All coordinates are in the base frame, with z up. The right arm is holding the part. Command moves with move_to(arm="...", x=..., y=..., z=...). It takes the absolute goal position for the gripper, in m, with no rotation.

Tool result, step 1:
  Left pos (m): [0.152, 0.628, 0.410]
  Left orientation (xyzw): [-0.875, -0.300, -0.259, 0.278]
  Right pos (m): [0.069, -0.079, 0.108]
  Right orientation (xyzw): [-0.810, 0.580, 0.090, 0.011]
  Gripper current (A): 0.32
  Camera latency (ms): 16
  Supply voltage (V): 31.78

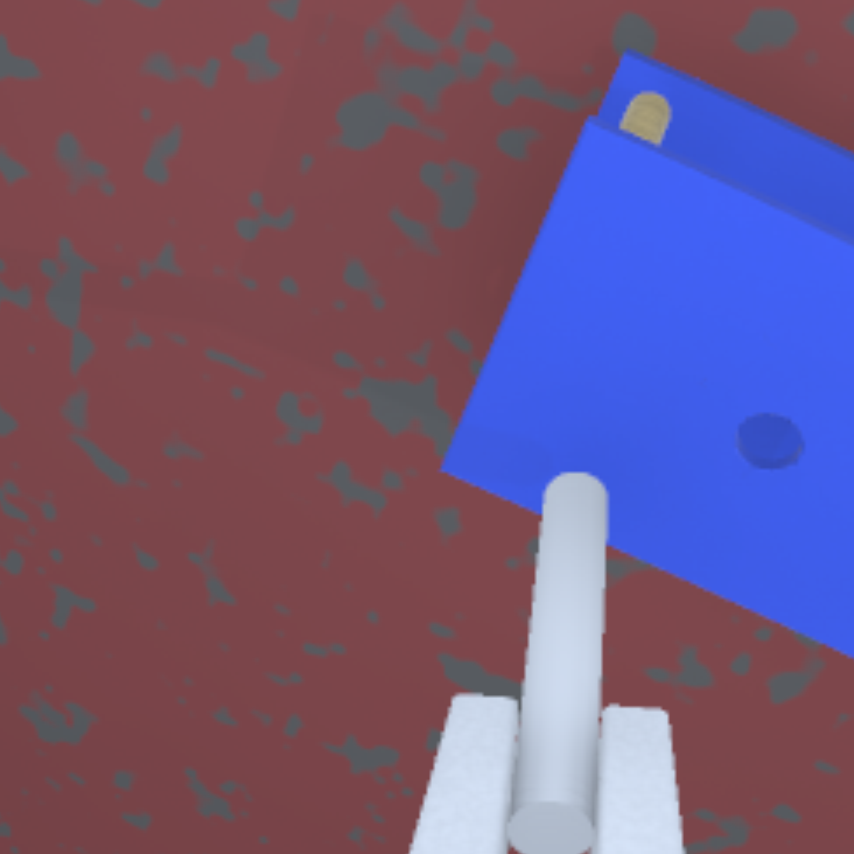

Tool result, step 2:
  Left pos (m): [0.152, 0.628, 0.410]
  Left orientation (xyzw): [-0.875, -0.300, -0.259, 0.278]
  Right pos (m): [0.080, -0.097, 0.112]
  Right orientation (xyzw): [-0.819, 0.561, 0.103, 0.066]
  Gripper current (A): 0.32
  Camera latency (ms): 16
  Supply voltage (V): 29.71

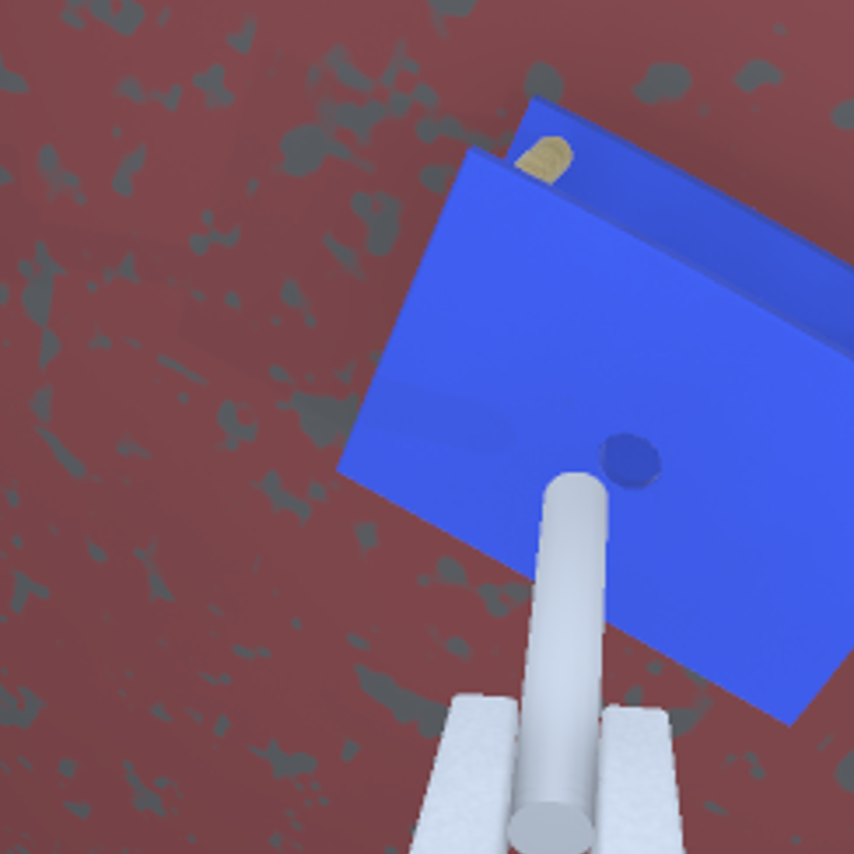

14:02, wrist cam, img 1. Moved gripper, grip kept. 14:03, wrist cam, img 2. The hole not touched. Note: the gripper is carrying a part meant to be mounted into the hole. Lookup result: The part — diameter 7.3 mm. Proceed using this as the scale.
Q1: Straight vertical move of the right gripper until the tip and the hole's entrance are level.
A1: move_to(arm="right", x=0.080, y=-0.097, z=0.101)
